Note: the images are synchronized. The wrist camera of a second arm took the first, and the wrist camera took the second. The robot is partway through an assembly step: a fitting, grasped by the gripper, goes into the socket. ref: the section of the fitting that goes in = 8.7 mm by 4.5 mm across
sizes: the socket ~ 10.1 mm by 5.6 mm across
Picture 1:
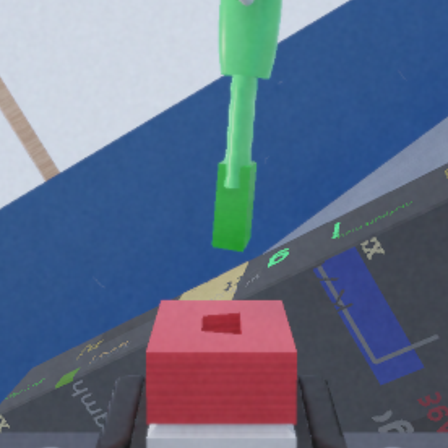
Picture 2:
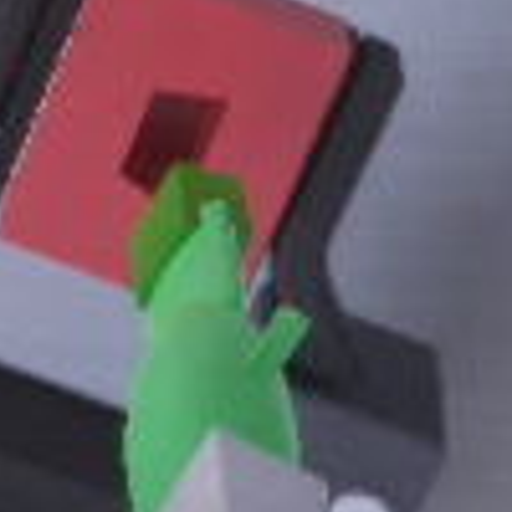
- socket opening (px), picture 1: (221, 323)
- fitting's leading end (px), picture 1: (231, 244)
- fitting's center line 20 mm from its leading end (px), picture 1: (242, 103)
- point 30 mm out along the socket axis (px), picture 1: (221, 114)
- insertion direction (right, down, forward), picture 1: [0.00, 0.99, 0.11]
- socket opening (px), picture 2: (170, 145)
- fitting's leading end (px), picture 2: (181, 211)
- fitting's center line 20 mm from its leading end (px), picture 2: (196, 333)
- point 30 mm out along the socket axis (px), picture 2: (156, 299)
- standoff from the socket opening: 12 mm
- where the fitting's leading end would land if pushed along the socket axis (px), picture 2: (185, 157)
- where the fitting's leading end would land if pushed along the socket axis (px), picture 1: (230, 324)
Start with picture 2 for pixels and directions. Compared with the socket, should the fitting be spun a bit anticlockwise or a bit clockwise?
anticlockwise
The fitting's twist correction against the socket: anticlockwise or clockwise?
The twist correction is anticlockwise.
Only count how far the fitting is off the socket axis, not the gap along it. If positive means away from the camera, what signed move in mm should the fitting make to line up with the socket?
-1 mm
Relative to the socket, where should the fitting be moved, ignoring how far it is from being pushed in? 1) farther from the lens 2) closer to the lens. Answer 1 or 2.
2
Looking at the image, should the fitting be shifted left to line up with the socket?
Yes
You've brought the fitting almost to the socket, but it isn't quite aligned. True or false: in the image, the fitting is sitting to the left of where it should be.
False
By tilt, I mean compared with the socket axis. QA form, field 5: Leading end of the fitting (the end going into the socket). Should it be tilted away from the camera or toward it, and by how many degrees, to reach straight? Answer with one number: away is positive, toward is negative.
2°
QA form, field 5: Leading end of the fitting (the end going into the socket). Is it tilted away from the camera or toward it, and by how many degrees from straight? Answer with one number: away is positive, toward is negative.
-2°
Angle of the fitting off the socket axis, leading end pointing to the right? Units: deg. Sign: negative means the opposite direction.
-4
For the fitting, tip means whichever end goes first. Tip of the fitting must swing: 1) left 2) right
2
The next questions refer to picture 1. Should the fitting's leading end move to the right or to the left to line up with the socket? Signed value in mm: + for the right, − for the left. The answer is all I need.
-1
